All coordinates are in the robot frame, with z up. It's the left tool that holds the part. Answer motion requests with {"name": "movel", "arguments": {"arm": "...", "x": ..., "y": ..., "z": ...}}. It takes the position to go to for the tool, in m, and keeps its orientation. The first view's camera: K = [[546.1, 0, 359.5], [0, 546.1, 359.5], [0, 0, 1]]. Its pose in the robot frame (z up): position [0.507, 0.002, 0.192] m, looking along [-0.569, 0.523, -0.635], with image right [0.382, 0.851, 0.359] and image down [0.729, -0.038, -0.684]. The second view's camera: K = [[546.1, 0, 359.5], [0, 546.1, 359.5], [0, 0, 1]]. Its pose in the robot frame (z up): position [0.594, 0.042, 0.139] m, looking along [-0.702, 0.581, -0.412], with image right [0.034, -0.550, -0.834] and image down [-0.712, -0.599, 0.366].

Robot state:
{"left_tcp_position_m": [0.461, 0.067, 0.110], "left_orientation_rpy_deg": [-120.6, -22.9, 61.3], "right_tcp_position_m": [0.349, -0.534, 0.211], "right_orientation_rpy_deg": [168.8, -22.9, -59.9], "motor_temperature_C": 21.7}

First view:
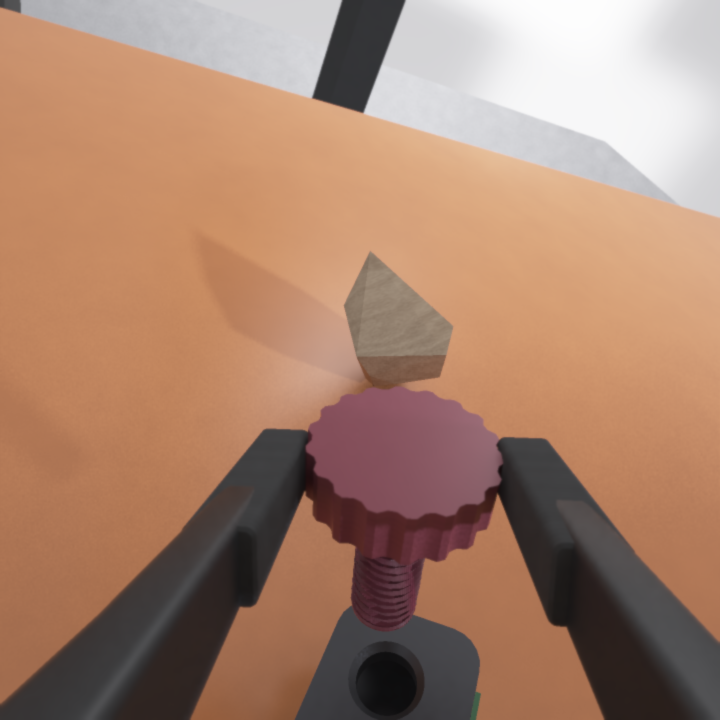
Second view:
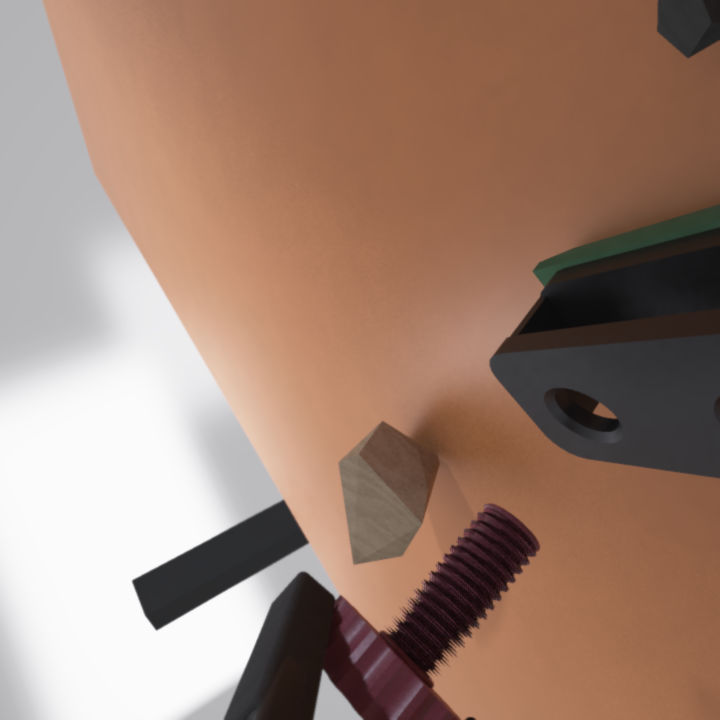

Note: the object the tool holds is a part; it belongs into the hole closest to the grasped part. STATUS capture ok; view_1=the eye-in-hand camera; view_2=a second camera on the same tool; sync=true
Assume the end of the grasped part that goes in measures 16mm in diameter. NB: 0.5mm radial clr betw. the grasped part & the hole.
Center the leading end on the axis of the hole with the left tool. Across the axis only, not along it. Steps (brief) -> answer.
Now at [0.461, 0.067, 0.110]
Move by [0.002, 0.000, 0.001]
x: 0.461 + 0.002 = 0.463
y: 0.067 + 0.000 = 0.067
z: 0.110 + 0.001 = 0.111
=> {"name": "movel", "arguments": {"arm": "left", "x": 0.463, "y": 0.067, "z": 0.111}}
